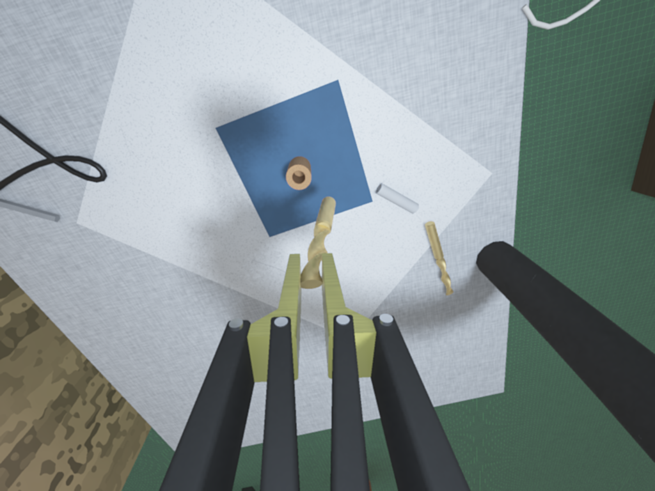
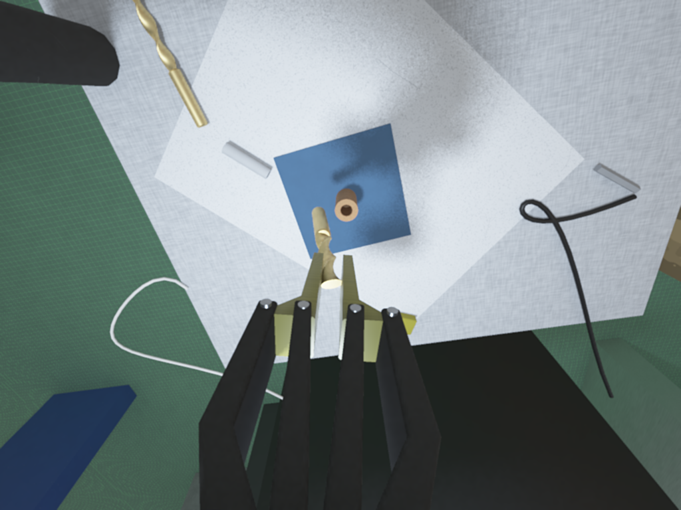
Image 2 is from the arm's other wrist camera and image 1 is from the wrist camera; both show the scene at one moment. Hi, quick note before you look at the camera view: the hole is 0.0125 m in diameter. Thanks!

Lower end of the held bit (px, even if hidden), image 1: (328, 202)
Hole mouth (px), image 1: (298, 177)
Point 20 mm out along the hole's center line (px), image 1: (298, 183)
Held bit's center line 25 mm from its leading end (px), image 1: (326, 213)
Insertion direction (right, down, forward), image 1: [-0.06, -0.46, 0.88]
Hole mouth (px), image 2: (346, 210)
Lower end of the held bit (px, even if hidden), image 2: (318, 212)
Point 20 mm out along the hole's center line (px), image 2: (346, 217)
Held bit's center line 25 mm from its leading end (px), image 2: (320, 222)
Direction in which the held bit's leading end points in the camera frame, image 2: [-0.13, -0.46, 0.88]
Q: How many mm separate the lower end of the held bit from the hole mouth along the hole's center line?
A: Unclear from this far: roughly 34 to 67 mm. A closer look would help.
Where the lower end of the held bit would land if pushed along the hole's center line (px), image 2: (321, 198)
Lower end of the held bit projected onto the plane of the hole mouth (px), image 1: (325, 188)
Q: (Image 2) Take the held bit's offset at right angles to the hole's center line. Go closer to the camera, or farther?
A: Farther.
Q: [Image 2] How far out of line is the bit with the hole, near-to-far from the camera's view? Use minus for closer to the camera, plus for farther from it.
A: -10.0 mm
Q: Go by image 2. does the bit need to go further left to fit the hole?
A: no
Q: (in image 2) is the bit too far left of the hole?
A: yes
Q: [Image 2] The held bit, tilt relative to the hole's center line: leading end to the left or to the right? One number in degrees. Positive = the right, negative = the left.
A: -8
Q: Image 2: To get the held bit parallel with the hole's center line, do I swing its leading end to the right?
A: Yes
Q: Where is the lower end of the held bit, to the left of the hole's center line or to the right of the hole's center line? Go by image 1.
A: Right
